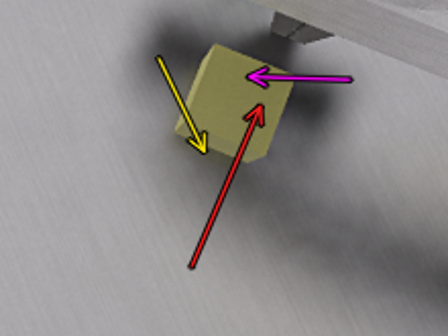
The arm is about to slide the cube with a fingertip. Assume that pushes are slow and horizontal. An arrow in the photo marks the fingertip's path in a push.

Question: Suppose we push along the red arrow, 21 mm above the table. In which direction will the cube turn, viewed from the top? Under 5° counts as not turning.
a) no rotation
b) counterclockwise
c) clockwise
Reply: b
